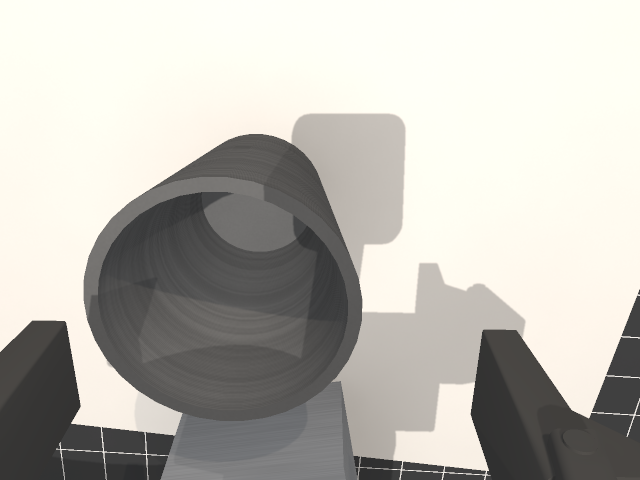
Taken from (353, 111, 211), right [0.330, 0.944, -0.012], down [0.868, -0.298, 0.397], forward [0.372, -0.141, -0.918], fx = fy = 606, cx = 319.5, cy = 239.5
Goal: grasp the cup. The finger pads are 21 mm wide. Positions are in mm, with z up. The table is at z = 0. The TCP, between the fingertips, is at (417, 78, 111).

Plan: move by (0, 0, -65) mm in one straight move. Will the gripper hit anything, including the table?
Yes.
